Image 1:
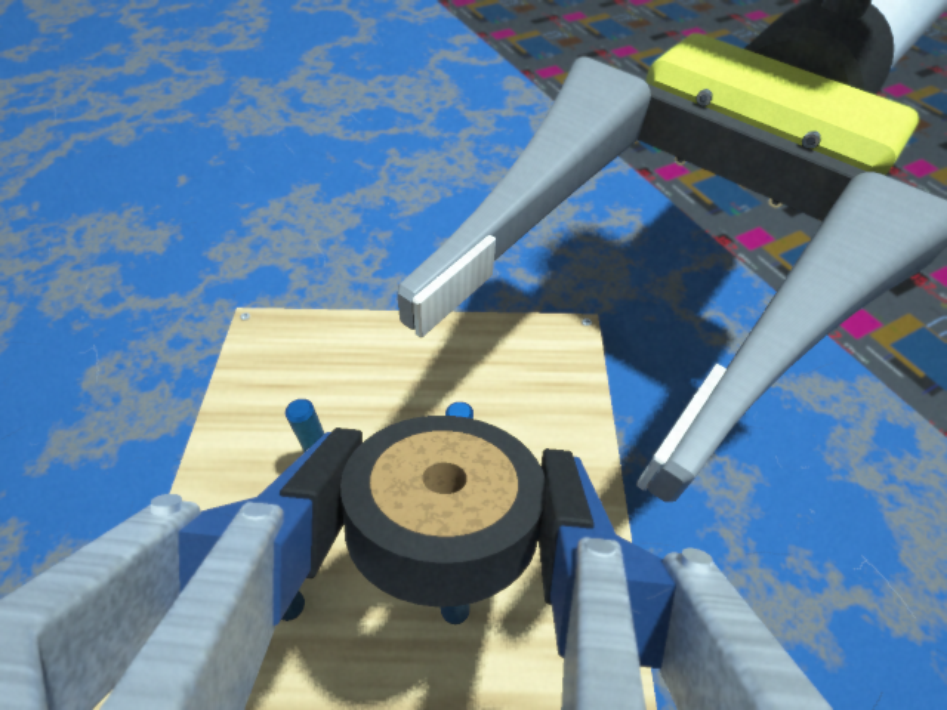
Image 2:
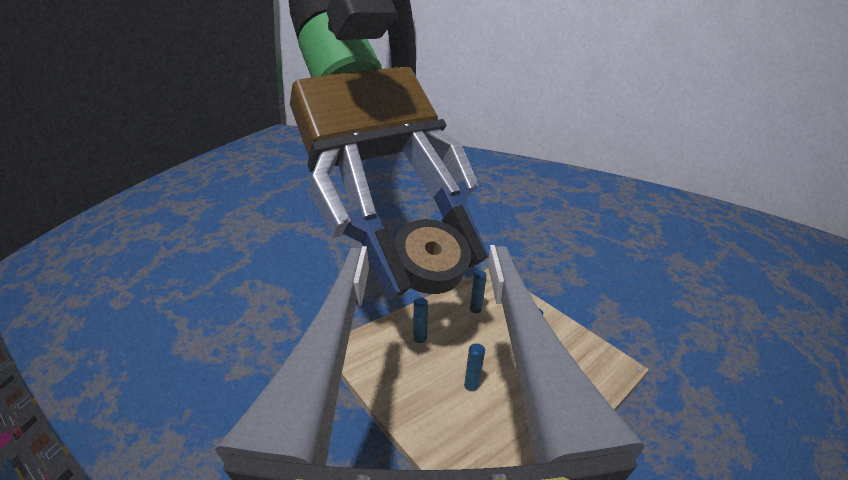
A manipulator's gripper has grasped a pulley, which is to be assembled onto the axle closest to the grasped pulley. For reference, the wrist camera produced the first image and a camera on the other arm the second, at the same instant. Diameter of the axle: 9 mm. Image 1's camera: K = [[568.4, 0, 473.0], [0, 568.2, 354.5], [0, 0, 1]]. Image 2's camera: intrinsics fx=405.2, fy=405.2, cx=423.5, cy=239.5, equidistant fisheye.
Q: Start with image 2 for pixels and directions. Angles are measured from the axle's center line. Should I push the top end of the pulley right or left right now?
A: Left
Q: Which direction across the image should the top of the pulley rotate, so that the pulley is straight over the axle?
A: Left
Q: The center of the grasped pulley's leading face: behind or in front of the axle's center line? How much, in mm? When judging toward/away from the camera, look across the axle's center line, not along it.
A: In front, 2 mm
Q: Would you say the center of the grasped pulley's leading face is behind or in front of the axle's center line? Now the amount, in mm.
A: In front, 2 mm
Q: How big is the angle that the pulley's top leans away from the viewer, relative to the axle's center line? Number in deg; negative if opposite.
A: -19
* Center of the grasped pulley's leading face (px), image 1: (442, 522)
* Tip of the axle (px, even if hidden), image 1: (452, 578)
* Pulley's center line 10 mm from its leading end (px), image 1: (444, 490)
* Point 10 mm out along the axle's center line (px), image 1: (451, 566)
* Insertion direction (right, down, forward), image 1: [0.00, 0.60, 0.80]
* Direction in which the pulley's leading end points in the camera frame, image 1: [-0.06, 0.85, 0.52]
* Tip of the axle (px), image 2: (420, 300)
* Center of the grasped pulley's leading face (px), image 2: (428, 263)
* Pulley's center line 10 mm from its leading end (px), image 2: (431, 252)
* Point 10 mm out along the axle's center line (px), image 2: (421, 287)
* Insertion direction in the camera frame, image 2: [-0.02, 0.86, 0.50]
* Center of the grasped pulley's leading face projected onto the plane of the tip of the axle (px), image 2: (426, 302)
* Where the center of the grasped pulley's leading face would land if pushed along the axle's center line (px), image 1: (446, 563)
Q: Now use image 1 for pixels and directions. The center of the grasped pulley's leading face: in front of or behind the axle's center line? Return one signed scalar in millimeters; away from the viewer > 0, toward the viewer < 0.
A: 4
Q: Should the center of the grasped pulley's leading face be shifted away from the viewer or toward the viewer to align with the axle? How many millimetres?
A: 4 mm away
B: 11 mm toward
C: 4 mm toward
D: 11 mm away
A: C
